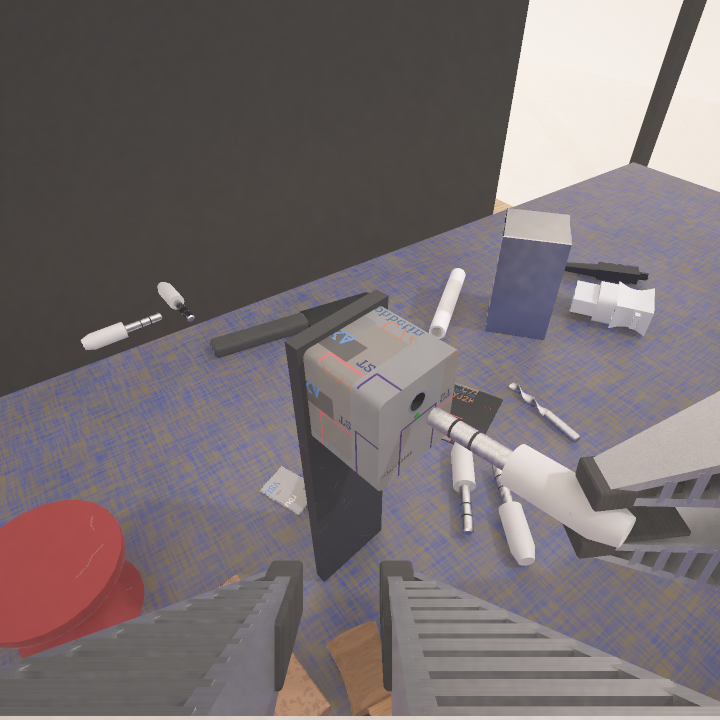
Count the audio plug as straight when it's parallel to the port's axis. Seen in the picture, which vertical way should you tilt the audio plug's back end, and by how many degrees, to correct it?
Down, 3°

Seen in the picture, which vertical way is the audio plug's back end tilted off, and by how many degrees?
Up, 3°

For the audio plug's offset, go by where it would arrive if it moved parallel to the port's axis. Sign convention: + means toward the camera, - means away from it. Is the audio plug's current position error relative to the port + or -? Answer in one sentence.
The error is -.

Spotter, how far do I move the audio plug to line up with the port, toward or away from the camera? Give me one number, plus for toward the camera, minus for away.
+1.4 mm

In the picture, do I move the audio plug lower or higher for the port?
Move it higher in the picture.

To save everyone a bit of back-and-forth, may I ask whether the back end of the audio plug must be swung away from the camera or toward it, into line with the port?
Away
